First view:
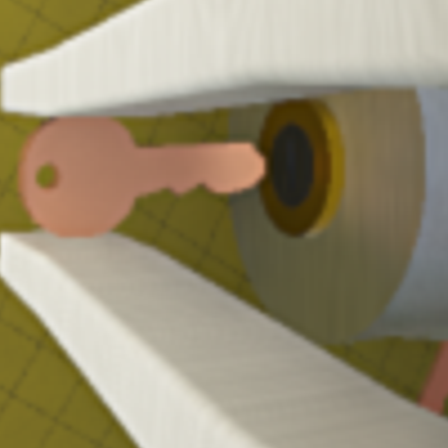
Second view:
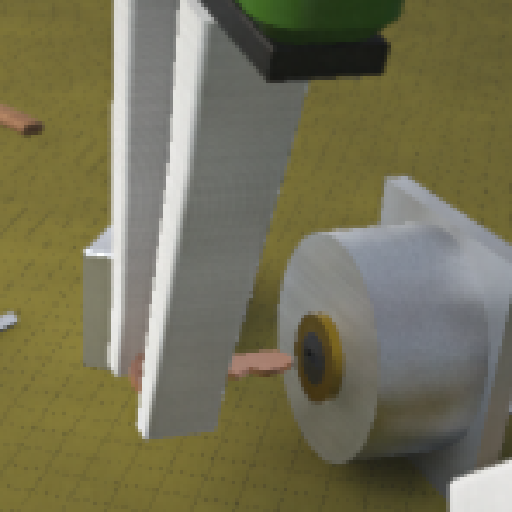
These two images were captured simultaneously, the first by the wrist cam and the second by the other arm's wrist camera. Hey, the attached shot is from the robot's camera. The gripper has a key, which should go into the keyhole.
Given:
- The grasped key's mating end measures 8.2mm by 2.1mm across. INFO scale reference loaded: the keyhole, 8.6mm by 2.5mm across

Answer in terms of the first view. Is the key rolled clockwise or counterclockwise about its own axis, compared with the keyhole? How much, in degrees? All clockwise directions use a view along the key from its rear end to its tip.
Hard to tell from this view: somewhere between 33° clockwise and 3° clockwise. A closer look or another angle would help.
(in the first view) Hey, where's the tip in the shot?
[260, 167]
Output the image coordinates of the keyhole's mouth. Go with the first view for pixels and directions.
[291, 165]
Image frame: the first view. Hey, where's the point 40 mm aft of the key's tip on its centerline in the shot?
[41, 175]
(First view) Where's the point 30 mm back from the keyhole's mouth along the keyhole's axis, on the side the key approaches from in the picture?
[137, 172]
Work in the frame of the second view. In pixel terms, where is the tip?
[290, 361]
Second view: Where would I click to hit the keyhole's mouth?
[313, 358]
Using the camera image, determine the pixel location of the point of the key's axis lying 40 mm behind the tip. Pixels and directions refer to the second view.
[145, 378]
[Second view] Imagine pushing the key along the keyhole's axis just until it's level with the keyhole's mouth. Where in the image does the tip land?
[313, 358]
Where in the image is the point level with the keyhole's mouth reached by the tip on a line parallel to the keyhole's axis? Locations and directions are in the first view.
[292, 165]
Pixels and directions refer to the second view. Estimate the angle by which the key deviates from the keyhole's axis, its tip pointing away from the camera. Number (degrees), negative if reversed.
0
